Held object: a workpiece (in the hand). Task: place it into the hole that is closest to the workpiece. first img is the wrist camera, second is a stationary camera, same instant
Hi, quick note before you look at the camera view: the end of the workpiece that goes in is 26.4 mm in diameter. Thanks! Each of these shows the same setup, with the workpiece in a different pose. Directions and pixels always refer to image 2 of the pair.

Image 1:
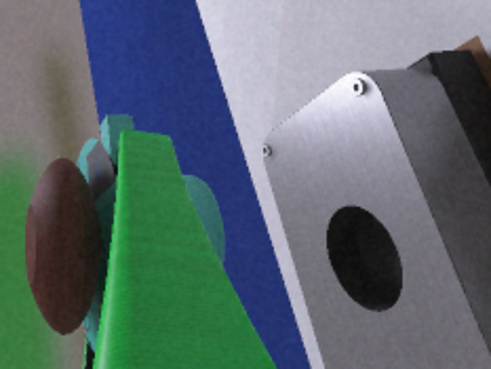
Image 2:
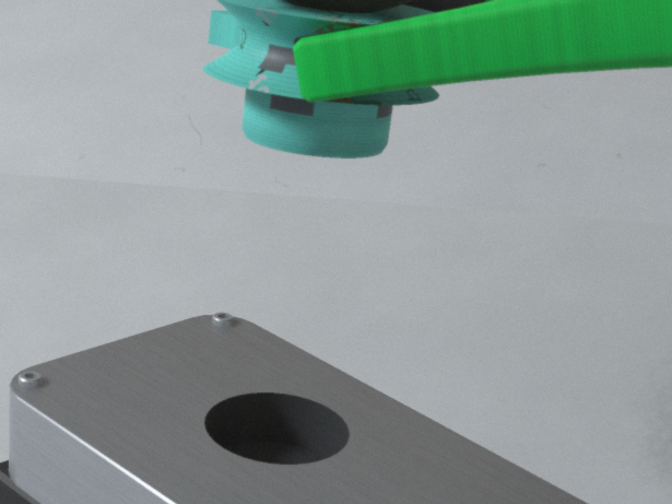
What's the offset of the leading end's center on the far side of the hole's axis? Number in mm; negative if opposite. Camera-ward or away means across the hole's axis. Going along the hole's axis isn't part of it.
16.8
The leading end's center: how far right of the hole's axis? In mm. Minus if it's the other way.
1.1
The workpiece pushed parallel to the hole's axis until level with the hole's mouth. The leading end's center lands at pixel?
[287, 386]

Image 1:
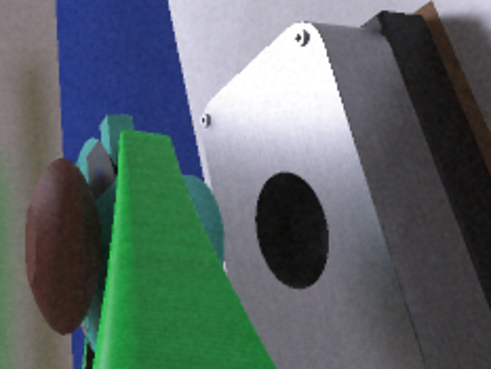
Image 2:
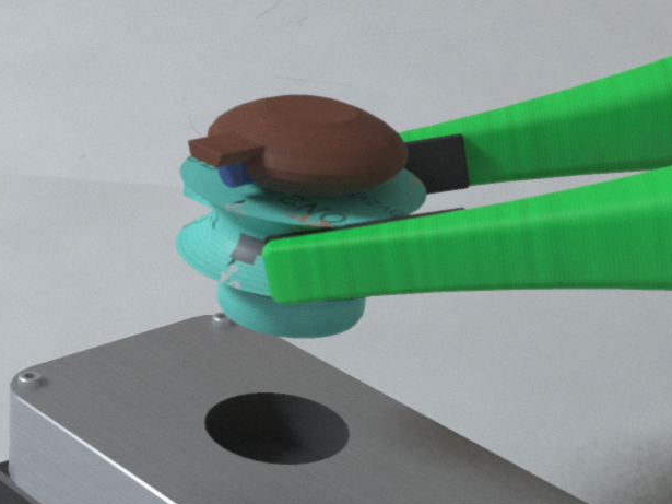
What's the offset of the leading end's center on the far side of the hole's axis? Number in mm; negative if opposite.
0.0
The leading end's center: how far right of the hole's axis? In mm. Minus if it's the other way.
0.0
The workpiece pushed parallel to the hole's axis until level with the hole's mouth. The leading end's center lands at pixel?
[277, 427]

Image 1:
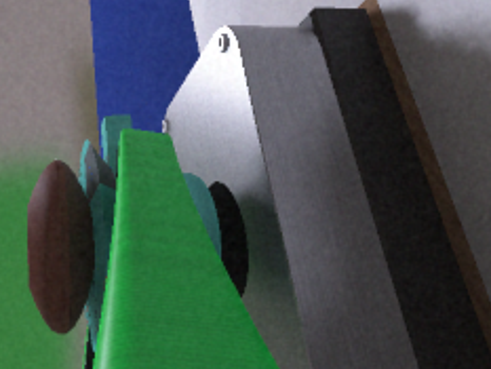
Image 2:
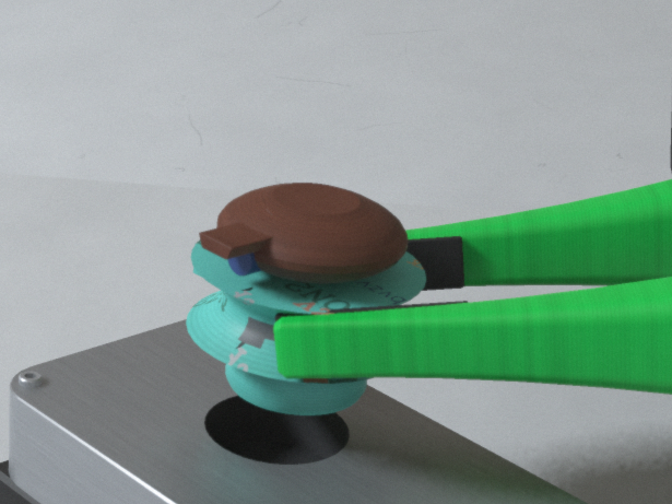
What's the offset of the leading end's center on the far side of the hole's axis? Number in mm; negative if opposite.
4.7
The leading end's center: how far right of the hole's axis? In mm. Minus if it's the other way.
2.5
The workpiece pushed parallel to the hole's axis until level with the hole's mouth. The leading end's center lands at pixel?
[291, 416]

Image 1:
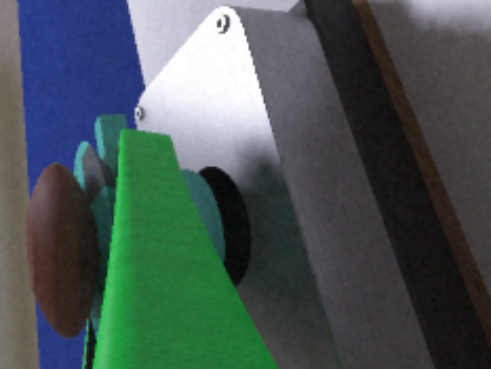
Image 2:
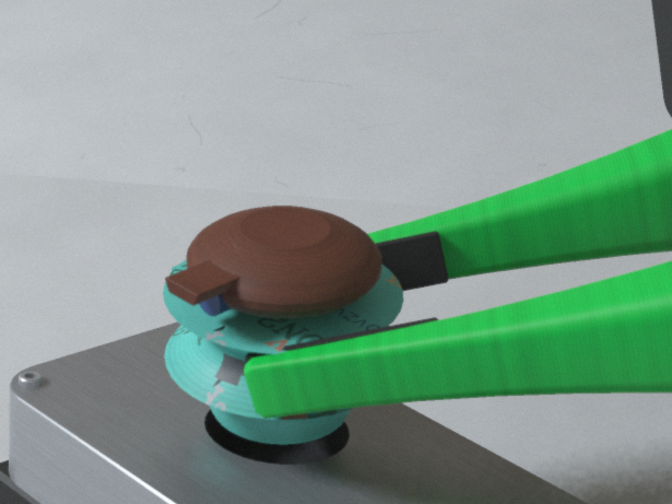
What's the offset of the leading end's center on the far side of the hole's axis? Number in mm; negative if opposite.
0.1
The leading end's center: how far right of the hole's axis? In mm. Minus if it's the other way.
0.2
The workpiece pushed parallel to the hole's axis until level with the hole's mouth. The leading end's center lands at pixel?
[278, 426]
